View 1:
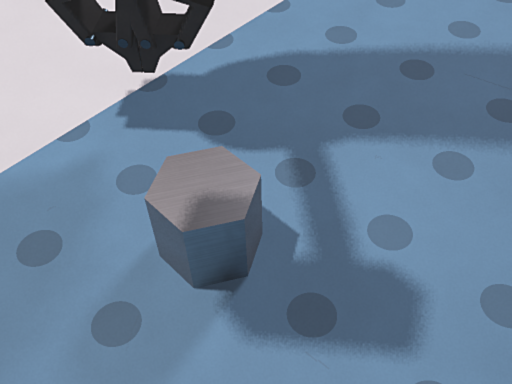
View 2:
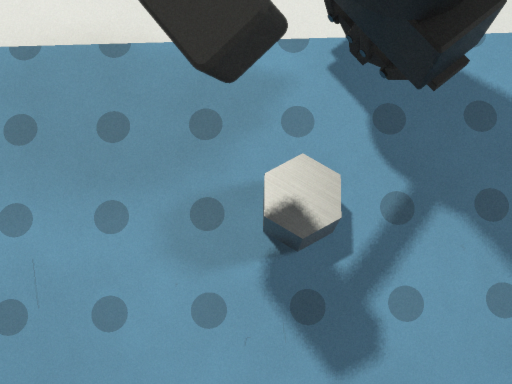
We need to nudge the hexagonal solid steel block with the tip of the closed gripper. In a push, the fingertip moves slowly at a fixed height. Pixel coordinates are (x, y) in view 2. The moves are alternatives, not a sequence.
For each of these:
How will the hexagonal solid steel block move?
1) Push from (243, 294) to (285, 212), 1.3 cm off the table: It slides, and turns clockwise by about 20° (seen from above).
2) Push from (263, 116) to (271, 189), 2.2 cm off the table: It slides, and turns counterclockwise by about 15° (seen from above).
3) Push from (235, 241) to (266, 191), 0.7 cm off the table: It slides, and turns clockwise by about 20° (seen from above).
